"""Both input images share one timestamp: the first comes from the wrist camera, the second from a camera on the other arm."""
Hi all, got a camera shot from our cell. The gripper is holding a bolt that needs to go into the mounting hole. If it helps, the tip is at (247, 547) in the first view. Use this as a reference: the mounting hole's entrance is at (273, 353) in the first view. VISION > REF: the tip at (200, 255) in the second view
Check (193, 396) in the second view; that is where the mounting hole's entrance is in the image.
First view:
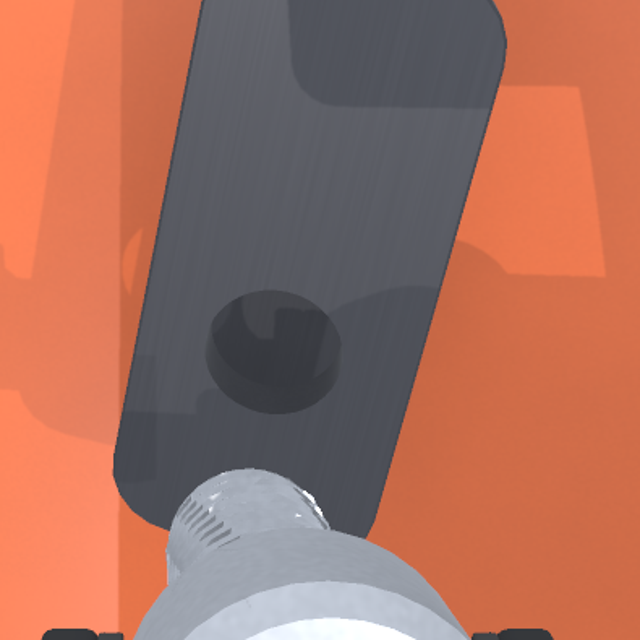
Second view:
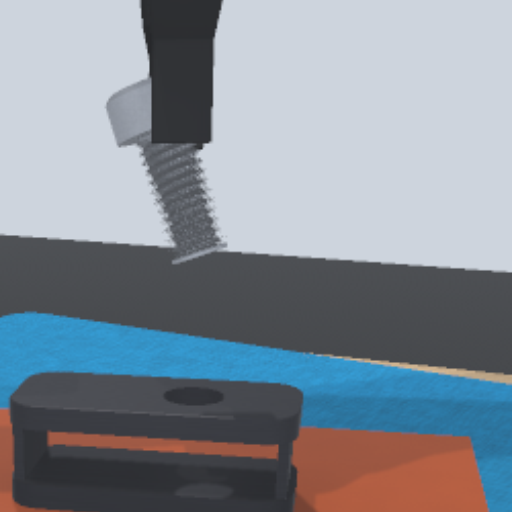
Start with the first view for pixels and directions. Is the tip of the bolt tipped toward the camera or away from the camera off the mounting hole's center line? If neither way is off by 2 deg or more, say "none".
Away
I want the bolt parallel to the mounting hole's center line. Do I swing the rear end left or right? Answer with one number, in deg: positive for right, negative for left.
-9
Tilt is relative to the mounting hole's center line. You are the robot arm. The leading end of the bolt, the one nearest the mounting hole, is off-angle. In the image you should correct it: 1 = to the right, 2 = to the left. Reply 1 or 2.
1
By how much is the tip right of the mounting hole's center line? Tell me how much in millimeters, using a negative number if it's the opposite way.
0
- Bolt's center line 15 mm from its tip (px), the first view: (265, 606)
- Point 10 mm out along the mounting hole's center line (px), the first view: (267, 393)
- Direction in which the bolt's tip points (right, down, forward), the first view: [-0.05, -0.01, 1.00]
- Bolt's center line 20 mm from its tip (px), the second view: (178, 181)
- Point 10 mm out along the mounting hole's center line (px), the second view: (194, 361)
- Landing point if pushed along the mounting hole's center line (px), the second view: (195, 396)
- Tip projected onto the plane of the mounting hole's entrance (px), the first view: (274, 356)
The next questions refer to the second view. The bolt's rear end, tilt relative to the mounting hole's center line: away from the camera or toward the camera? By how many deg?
10 deg away
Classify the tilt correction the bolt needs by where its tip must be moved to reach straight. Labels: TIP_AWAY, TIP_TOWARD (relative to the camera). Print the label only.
TIP_AWAY
